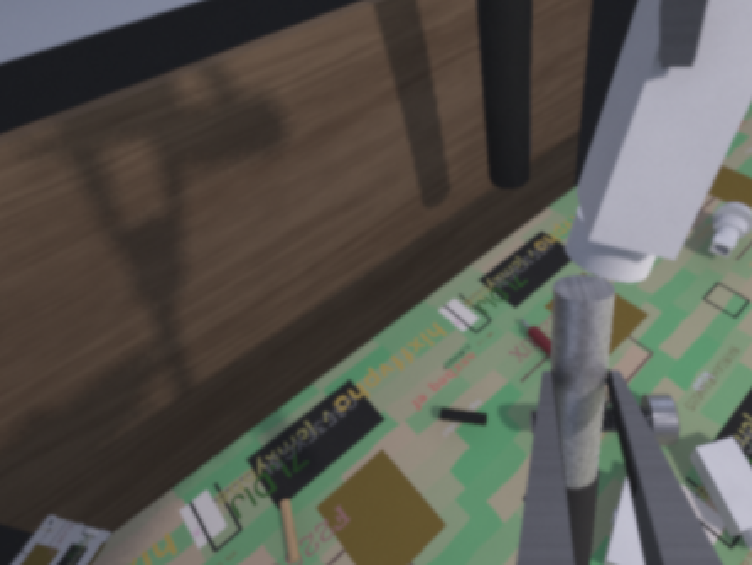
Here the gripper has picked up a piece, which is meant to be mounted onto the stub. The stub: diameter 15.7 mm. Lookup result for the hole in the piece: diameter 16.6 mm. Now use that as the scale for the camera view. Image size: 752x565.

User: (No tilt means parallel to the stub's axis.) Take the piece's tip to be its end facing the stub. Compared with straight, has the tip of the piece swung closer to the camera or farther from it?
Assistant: farther

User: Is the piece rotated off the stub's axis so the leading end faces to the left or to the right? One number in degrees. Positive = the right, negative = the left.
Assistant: -14.5

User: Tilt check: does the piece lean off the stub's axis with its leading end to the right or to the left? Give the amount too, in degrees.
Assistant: 14.5° left
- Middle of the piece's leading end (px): (605, 259)
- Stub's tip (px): (583, 287)
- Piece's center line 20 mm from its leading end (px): (635, 184)
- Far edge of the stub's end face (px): (585, 274)
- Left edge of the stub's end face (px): (553, 285)
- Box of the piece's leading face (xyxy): [564, 238, 647, 283]
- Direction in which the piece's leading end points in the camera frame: [-0.22, 0.84, 0.50]
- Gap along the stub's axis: 8.0 mm
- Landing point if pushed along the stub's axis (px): (603, 288)
